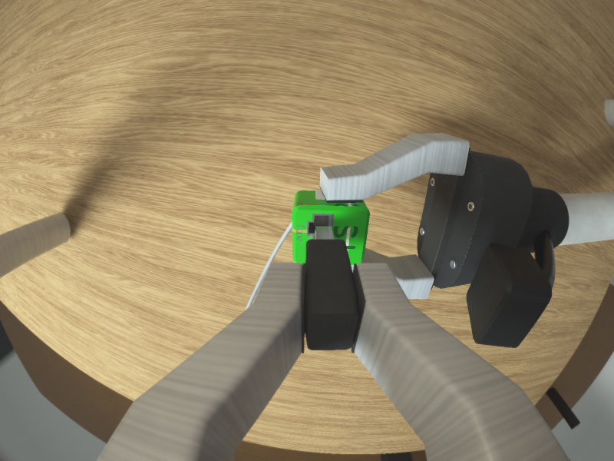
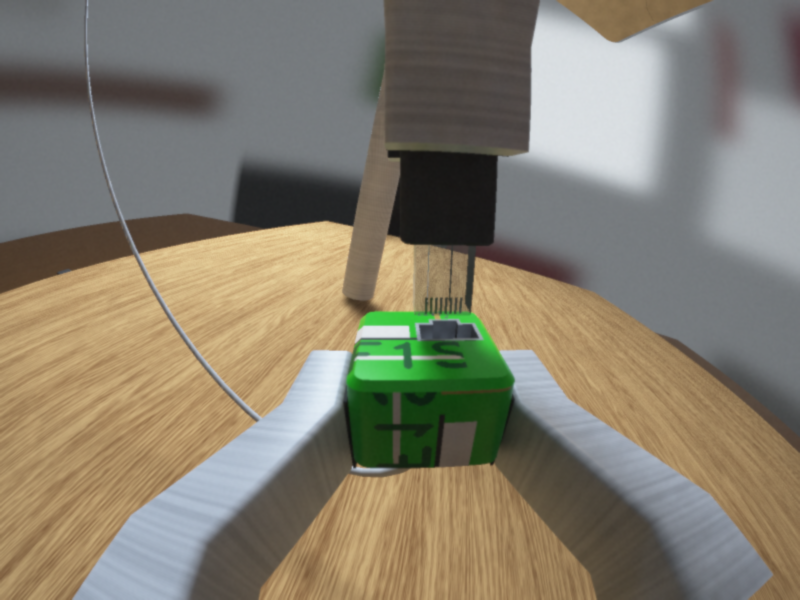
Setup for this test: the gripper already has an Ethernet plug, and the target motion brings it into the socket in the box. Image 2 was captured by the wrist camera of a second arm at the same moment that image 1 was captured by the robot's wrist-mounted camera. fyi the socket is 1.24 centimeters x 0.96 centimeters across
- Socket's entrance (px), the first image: (322, 228)
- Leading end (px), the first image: (323, 238)
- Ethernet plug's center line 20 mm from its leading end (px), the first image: (325, 267)
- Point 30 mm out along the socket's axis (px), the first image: (326, 271)
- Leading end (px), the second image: (440, 309)
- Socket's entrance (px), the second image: (448, 331)
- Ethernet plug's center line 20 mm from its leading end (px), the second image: (444, 214)
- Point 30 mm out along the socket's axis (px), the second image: (455, 189)
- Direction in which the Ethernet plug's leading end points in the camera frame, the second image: [0.00, 0.94, 0.34]
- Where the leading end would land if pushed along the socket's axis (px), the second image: (439, 331)
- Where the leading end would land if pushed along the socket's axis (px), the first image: (322, 232)
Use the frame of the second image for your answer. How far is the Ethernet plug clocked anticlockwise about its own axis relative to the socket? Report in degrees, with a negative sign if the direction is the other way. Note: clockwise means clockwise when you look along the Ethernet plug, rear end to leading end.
0
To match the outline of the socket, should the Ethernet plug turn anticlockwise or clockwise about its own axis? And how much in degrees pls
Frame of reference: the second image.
0°
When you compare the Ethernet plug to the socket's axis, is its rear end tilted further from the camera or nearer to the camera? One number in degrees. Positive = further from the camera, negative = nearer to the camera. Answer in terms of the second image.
0
